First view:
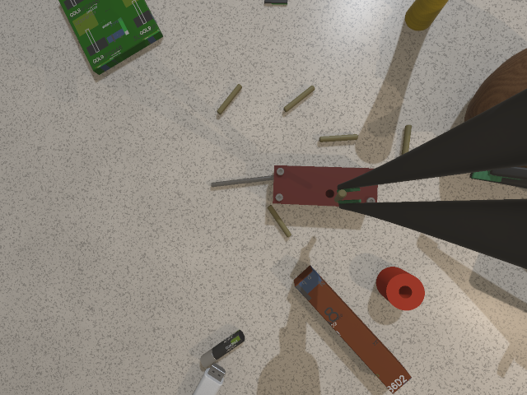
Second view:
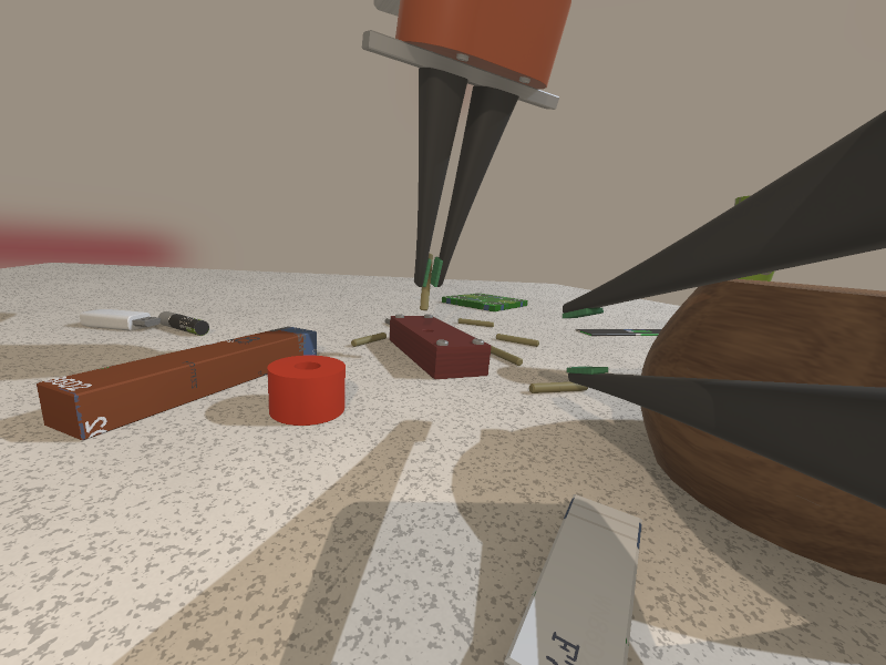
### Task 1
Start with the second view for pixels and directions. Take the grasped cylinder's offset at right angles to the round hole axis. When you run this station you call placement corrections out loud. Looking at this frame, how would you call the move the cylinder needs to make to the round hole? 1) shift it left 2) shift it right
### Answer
2

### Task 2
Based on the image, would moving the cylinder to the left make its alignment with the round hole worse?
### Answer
Yes

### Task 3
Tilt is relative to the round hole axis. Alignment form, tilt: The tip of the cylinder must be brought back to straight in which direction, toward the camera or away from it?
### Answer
The tip must be brought back 11° away from the camera.

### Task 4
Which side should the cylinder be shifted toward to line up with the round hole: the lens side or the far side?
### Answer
the far side
